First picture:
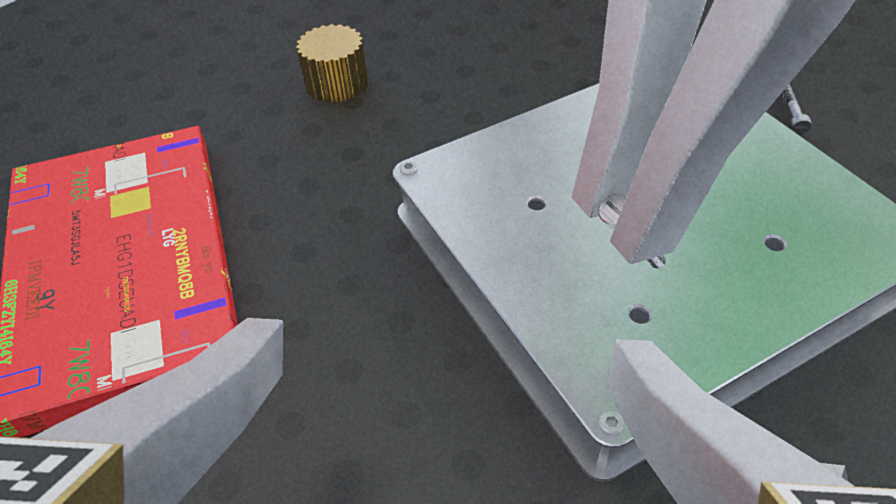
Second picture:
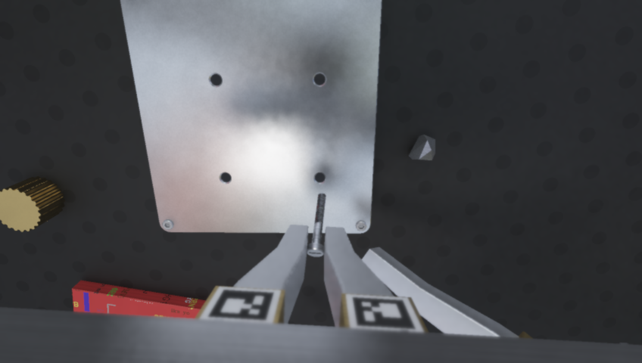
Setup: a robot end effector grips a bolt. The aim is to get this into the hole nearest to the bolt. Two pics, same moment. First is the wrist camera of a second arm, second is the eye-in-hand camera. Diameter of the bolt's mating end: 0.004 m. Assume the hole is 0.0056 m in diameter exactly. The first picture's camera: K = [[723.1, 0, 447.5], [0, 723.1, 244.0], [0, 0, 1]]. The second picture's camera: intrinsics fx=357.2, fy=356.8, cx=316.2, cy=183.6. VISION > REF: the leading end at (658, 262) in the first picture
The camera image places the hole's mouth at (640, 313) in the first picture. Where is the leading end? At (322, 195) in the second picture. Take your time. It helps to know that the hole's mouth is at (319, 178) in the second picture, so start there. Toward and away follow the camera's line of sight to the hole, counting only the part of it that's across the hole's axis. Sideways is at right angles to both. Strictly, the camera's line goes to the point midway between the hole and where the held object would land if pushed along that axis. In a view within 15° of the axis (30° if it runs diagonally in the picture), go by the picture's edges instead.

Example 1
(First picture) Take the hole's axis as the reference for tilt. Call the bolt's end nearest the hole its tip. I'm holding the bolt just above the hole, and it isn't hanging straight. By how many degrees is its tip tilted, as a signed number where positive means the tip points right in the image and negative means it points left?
24°
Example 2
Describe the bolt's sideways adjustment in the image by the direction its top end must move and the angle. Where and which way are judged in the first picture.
Right, 24°
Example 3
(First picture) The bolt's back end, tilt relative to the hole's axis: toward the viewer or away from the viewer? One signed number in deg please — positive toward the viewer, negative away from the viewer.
+23
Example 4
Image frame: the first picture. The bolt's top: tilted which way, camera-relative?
Toward the camera.
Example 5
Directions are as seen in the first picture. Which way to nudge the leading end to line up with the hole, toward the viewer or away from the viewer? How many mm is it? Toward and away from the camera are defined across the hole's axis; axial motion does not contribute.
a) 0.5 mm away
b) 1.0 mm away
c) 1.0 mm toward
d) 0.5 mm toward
b
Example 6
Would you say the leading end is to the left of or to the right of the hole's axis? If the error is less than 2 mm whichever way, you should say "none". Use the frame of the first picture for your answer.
none
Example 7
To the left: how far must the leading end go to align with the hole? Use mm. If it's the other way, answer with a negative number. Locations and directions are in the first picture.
+1.0
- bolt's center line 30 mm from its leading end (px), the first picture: (614, 208)
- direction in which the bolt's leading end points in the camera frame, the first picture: [0.54, 0.41, 0.74]
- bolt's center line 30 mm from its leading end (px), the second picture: (315, 252)
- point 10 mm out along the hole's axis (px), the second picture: (319, 184)
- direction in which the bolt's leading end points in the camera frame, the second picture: [0.11, -0.79, 0.60]
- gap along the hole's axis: 23.7 mm
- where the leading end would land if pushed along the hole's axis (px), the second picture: (322, 178)
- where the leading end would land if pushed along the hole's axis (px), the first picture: (643, 317)
